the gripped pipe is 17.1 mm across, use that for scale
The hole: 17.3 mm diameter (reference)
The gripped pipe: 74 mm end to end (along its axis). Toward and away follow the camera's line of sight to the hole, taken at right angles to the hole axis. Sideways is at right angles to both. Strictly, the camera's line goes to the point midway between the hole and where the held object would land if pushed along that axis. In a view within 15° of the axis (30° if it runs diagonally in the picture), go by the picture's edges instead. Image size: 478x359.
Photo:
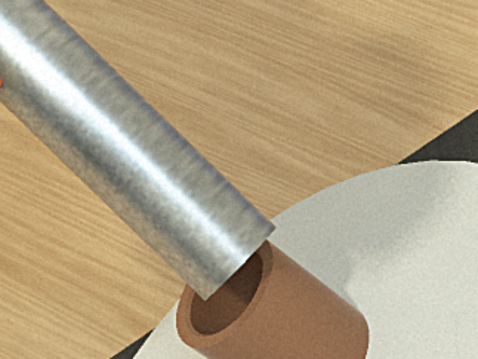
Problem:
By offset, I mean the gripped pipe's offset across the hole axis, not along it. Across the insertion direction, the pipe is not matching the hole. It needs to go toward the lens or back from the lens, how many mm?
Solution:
Back from the lens, 7 mm.

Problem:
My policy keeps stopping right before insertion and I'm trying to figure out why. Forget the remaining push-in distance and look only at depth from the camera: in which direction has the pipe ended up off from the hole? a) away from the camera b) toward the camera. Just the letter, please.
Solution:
b

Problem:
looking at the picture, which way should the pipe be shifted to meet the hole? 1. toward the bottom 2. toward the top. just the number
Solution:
1

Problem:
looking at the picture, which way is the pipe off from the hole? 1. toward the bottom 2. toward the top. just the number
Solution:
2

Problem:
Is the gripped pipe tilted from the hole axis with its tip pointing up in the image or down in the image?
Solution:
down

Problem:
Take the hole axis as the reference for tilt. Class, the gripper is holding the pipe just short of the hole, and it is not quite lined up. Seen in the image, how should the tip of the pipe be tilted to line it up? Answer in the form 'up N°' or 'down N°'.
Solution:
up 8.0°

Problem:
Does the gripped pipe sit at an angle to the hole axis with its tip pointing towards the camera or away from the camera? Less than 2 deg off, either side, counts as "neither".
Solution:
towards
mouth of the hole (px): [223, 289]
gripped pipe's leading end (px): [240, 264]
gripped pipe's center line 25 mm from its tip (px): [133, 159]
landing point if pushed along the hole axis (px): [259, 277]
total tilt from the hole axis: 31.8 deg
